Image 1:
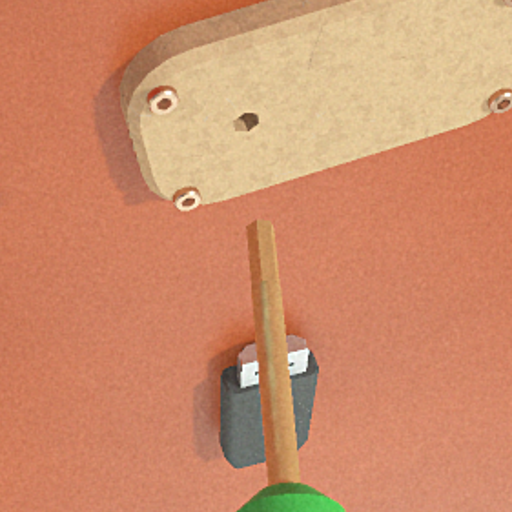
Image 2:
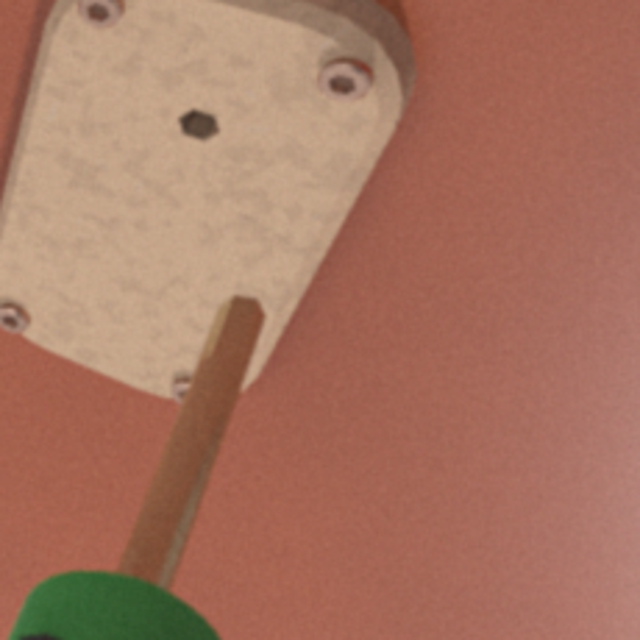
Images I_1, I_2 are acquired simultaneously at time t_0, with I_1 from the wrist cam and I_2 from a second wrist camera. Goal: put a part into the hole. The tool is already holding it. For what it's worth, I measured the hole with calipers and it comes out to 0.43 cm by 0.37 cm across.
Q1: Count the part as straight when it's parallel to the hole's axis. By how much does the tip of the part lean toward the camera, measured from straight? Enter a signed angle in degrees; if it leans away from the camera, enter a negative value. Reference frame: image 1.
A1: -7°

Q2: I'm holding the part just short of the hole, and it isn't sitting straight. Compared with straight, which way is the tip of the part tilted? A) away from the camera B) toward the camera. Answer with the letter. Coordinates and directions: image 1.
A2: A

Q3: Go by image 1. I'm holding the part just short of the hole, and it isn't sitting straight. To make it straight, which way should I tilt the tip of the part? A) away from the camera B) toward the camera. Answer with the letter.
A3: B

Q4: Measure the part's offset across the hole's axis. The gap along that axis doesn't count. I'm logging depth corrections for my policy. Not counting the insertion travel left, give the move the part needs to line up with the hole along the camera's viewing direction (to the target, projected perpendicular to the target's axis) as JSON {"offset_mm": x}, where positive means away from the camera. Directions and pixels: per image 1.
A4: {"offset_mm": 12.7}

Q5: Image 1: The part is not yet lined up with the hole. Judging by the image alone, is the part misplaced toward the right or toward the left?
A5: Toward the left

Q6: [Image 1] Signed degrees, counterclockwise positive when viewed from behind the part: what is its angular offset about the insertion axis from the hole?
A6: +9

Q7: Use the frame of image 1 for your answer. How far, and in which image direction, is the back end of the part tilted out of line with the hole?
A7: 12° to the left

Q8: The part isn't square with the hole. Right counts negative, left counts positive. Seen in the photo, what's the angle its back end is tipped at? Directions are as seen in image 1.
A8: 12°
